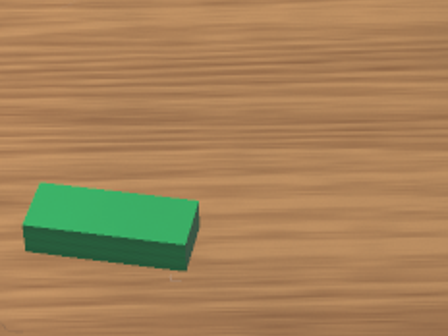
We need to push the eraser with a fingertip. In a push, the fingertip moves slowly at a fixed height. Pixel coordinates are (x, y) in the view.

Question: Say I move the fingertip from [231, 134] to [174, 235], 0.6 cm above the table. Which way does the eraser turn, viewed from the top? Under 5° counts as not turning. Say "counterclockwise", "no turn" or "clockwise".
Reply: clockwise
